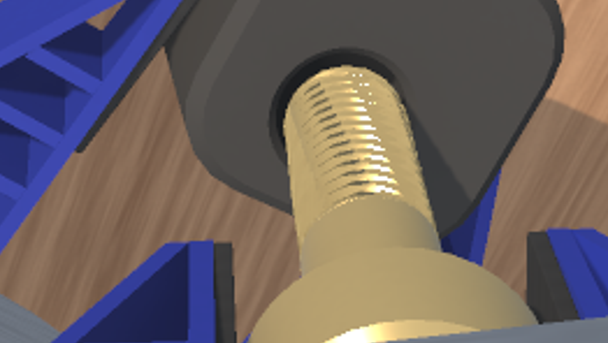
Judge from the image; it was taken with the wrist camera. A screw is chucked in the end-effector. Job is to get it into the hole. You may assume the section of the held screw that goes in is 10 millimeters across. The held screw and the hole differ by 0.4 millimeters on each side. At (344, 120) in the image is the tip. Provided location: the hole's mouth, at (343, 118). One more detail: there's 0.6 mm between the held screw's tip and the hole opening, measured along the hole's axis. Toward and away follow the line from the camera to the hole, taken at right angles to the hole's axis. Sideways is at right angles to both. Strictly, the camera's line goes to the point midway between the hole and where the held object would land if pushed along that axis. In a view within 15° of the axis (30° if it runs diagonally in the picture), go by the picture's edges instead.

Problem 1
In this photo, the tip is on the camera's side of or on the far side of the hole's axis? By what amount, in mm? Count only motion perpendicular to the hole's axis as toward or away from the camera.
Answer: 0 mm
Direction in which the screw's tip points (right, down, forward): [-0.01, -0.28, 0.96]
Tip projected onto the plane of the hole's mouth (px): (343, 116)
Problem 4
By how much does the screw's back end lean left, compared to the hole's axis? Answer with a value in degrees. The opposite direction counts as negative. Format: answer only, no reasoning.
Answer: +6.7
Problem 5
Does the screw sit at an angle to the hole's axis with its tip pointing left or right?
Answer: Right
